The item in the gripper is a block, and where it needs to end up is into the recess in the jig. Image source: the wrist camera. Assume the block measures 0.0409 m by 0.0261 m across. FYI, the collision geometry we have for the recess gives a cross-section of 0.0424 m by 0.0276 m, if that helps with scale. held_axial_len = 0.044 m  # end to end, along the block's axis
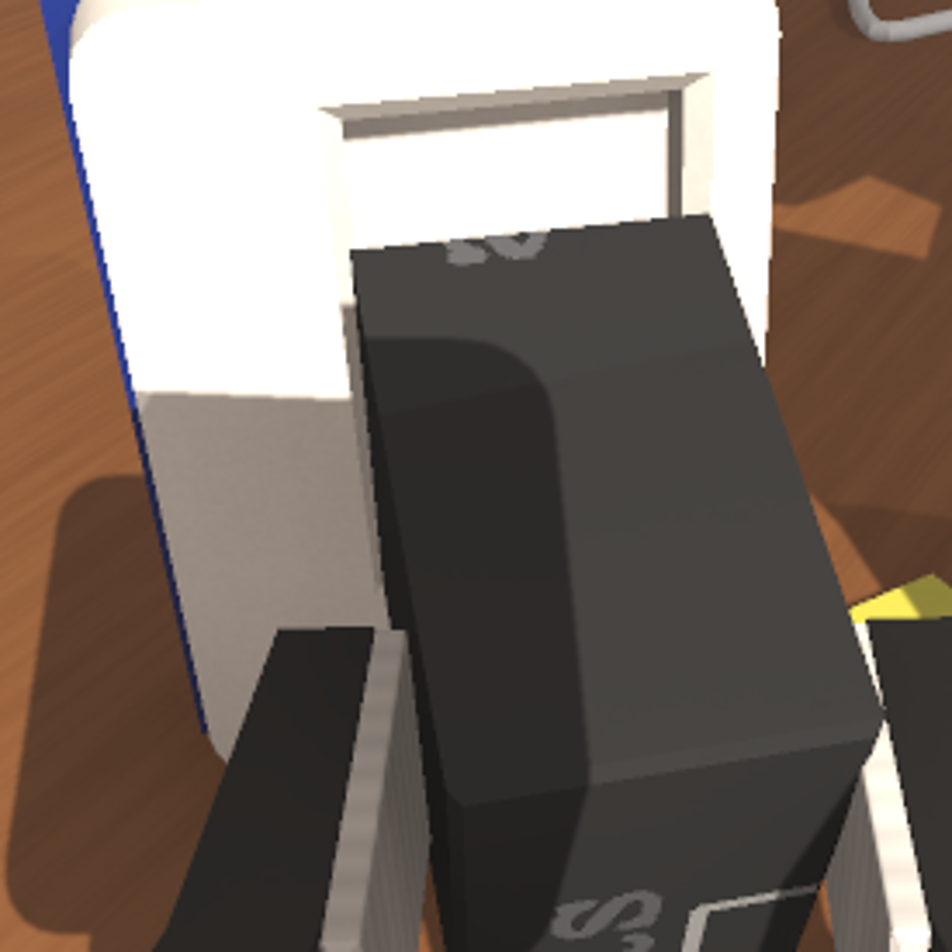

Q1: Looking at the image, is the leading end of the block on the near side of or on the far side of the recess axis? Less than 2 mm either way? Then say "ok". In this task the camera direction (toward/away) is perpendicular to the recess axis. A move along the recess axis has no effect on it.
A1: ok
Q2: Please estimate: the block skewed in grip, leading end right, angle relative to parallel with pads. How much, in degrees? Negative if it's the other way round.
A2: -11.5
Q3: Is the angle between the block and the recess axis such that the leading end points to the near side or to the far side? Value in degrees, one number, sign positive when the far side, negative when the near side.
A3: -18.1
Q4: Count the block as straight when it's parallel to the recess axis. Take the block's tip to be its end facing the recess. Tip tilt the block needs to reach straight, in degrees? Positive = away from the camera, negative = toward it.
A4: +18.1°
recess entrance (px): (532, 352)
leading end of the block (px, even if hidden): (527, 410)
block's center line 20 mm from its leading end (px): (576, 611)
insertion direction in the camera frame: [-0.24, -0.59, 0.77]
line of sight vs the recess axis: 30.3°
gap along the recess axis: 9.8 mm
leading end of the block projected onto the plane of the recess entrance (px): (506, 353)
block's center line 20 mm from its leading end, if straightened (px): (578, 549)
